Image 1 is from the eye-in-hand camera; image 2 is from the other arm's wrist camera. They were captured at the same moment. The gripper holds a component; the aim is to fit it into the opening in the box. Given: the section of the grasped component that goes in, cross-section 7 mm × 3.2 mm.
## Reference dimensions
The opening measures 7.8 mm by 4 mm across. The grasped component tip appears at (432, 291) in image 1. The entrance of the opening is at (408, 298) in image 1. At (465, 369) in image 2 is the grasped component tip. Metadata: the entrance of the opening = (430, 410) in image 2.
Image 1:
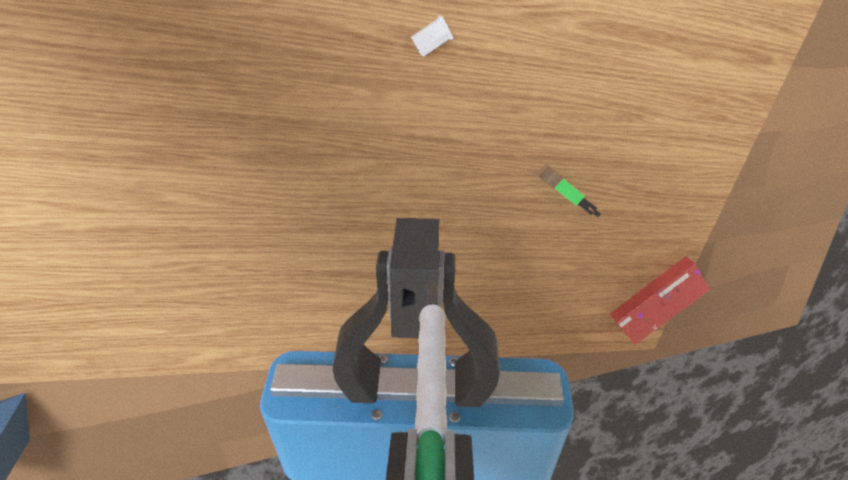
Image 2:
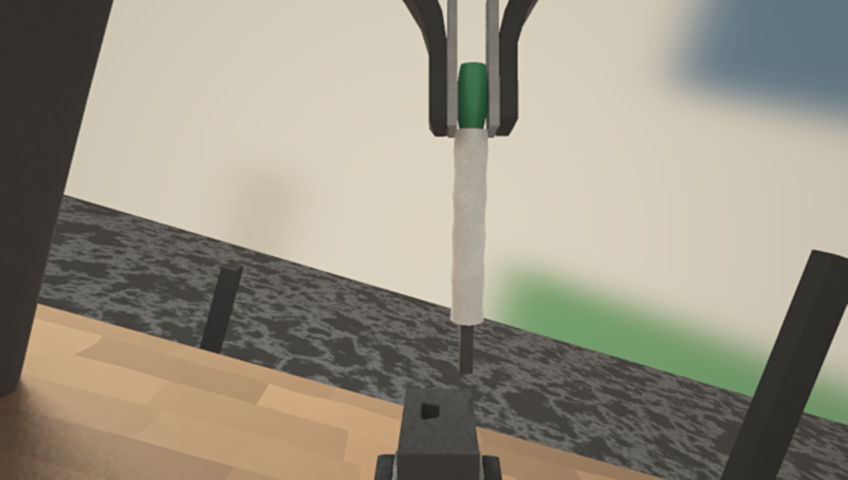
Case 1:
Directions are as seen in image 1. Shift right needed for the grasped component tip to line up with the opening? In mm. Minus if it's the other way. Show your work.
Tip at (432, 291), opening at (408, 298)
Gap along the axis ≈ 6.2 mm
Pushed straight in, it lands at (433, 279)
Its miss has a component of 23.6 px right
Scale that way ≈ 3.05 px/mm
Offset = 23.6 / 3.05 = 7.7 mm
So: -7.7

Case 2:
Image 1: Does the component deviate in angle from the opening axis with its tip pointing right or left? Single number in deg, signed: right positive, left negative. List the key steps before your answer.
Tip at (432, 291)
50 mm back along its center line: (431, 422)
If it were straight, that would be at (428, 422)
The difference has a component of 2.6 px right
At about 4.16 px/mm, that's 2.6 / 4.16 = 0.6 mm
Its tail end leans asin(0.6 / 50) = 1° that way, so its tip points left
So: -1

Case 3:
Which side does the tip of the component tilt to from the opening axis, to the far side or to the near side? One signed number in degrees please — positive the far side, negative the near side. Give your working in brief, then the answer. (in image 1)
Tip at (432, 291)
50 mm back along its center line: (431, 422)
If it were straight, that would be at (428, 422)
The difference has a component of 0.1 px to the near side
At about 2.71 px/mm, that's 0.1 / 2.71 = 0.0 mm
Its tail end leans asin(0.0 / 50) = 0° that way
So: 0

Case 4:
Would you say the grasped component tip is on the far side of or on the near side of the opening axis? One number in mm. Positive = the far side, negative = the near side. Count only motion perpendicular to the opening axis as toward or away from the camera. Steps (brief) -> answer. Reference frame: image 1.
Image 1: tip at (432, 291), opening at (408, 298)
Image 2: tip at (465, 369), opening at (430, 410)
Let g be the gap along the axis, d the offset away from image 1's camera, and s the offset to the right in image 1
s ≈ 7.7 mm
In image 1 it looks -2.8 mm out along the axis: 0.64 g + 0.77 d - 0.02 s = -2.8
In image 2 it looks 9.1 mm out along the axis: 0.9 g - 0.43 d - 0.02 s = 9.1
Solving: g = 6.2 mm, d = -8.6 mm
So: -8.6
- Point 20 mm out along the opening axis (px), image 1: (404, 340)
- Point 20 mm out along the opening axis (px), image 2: (430, 322)
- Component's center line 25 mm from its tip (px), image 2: (468, 264)
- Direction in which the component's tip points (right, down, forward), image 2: [-0.01, 0.99, 0.15]
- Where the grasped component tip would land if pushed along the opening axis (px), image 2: (465, 395)

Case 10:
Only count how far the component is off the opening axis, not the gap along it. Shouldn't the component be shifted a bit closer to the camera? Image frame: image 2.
Yes

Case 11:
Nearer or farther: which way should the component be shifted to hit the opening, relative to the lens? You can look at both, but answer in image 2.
Nearer
